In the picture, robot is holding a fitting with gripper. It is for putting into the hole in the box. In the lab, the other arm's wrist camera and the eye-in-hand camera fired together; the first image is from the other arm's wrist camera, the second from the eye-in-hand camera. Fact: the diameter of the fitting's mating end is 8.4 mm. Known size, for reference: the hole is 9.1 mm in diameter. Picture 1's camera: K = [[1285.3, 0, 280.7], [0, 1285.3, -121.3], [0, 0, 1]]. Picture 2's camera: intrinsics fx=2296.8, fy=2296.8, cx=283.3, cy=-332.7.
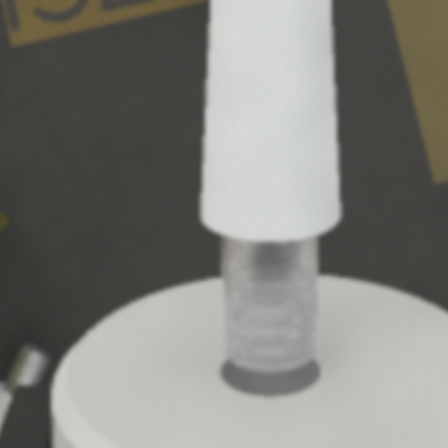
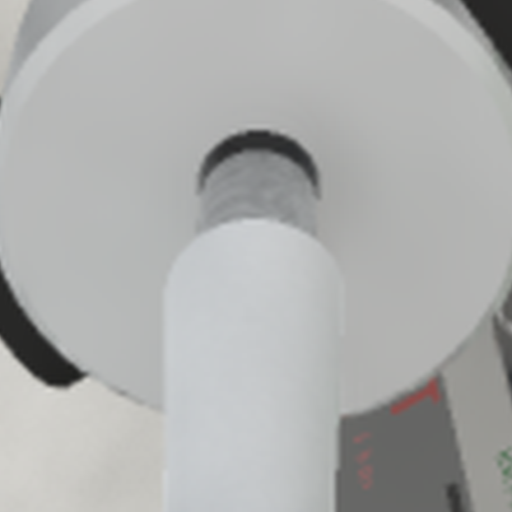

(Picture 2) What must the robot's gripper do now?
It's lined up and straight, so push it straight in.
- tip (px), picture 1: (270, 350)
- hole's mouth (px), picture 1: (270, 370)
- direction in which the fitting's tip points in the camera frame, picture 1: [0.00, 0.99, 0.11]
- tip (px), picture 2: (258, 198)
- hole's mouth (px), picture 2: (258, 184)
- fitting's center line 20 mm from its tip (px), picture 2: (253, 363)
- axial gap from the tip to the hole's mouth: 2 mm
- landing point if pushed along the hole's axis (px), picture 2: (258, 184)
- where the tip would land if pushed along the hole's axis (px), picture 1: (270, 370)
